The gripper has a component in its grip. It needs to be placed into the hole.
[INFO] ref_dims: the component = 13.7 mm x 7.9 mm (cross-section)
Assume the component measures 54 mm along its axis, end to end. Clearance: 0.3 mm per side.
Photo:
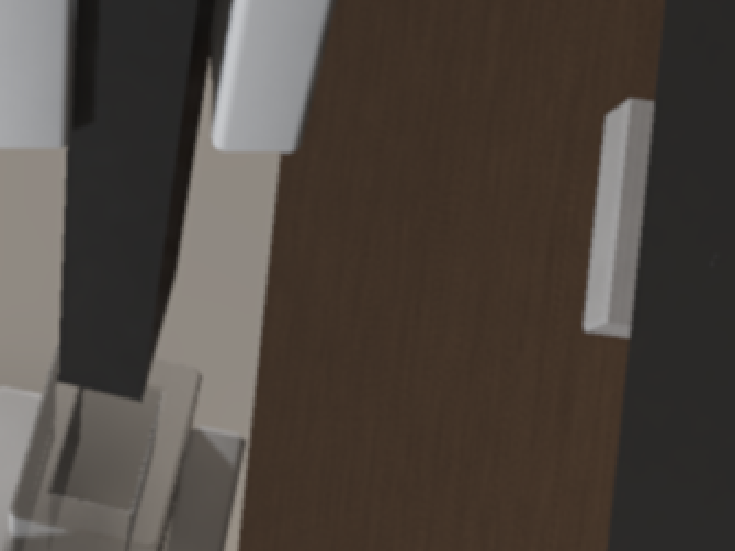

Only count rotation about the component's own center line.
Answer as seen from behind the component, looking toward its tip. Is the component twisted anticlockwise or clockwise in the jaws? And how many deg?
Clockwise, 14°

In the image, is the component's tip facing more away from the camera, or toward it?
Away

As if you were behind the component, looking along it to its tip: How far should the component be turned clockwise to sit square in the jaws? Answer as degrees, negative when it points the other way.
-14
